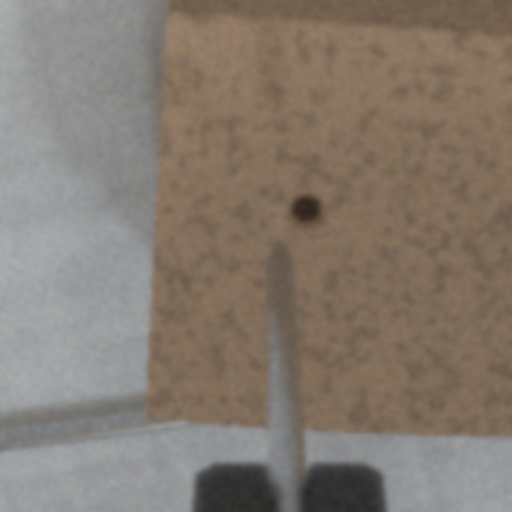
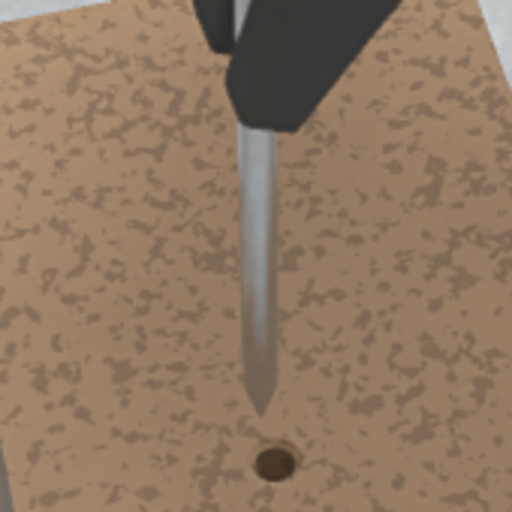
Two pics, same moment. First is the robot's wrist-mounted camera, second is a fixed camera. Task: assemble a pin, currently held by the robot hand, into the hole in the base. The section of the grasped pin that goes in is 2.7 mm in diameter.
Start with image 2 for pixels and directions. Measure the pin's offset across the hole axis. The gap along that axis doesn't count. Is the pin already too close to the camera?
Yes
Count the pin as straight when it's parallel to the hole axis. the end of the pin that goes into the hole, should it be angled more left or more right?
right
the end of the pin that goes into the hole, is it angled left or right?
left
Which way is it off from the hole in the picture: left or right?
Left
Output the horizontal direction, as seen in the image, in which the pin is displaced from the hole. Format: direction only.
left
